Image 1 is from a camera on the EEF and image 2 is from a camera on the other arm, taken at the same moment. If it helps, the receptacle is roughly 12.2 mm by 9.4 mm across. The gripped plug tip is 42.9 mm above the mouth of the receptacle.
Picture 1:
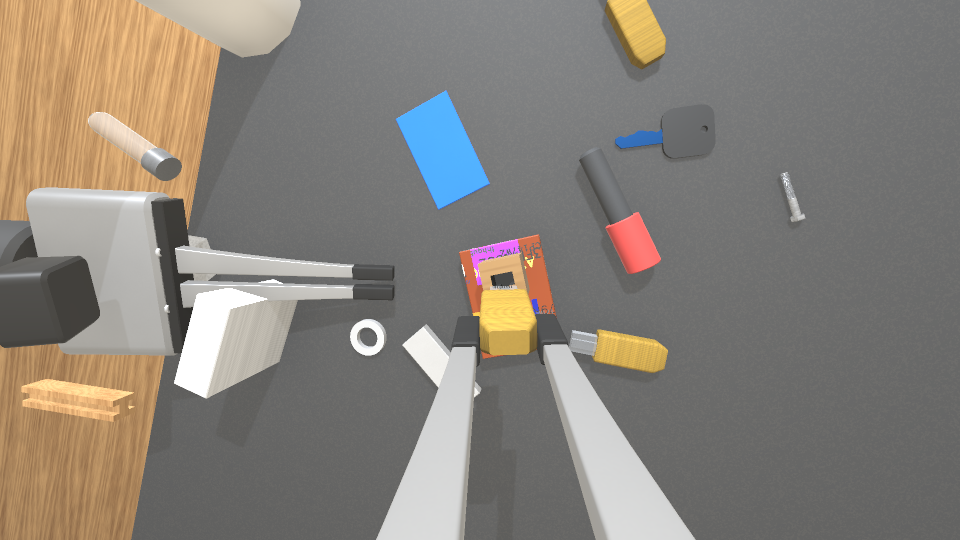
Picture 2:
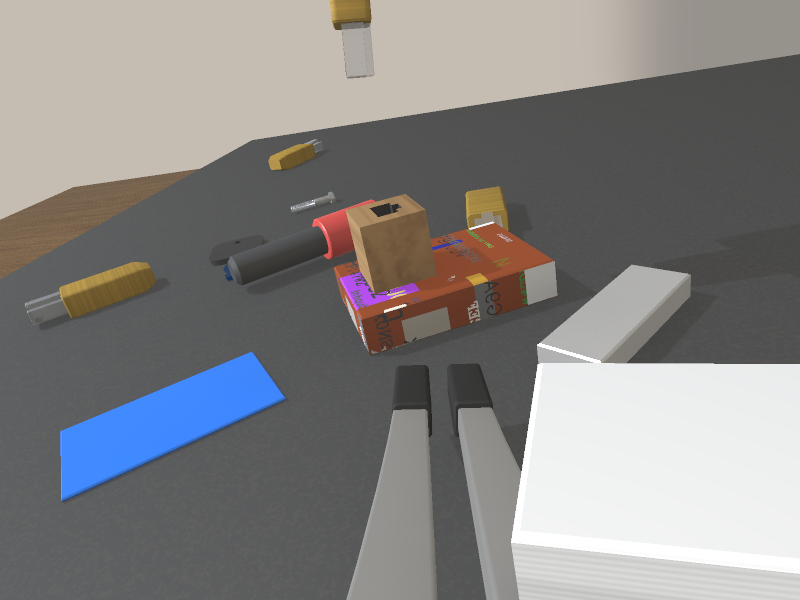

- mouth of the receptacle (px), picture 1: (502, 280)
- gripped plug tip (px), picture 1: (503, 293)
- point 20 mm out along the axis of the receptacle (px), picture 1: (498, 285)
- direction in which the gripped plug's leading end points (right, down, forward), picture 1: [0.02, -0.22, 0.98]
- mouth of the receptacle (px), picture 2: (383, 209)
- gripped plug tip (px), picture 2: (357, 77)
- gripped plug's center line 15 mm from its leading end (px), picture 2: (352, 25)
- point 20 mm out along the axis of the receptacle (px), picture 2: (371, 151)
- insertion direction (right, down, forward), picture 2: [0.19, 0.88, 0.44]
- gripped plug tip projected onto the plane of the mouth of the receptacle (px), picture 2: (383, 205)
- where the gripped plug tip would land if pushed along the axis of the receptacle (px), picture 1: (511, 280)
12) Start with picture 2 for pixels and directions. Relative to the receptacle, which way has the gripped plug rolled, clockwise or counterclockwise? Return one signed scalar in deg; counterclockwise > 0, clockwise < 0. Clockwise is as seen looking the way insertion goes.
-11
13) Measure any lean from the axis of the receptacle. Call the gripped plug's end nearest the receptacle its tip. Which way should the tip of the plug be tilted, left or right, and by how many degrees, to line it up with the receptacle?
Right, 7 degrees
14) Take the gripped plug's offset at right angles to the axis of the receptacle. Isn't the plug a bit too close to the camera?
No
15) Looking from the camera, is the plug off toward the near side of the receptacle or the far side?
Far side
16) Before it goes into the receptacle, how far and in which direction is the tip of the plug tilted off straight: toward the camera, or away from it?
8° toward the camera
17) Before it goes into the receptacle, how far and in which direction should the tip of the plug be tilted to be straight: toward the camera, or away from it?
8° away from the camera
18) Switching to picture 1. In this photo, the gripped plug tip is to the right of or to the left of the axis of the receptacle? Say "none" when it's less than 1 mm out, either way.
right
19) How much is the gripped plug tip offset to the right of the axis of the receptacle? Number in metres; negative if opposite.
0.0049
